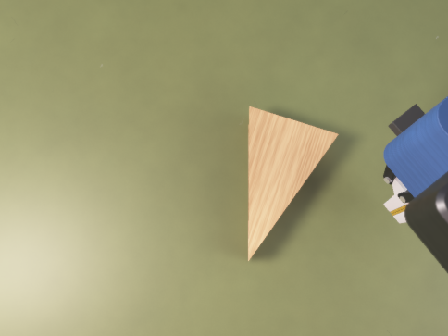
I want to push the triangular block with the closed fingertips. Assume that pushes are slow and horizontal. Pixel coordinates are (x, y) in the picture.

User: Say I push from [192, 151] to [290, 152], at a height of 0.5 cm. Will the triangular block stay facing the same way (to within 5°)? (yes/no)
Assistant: no
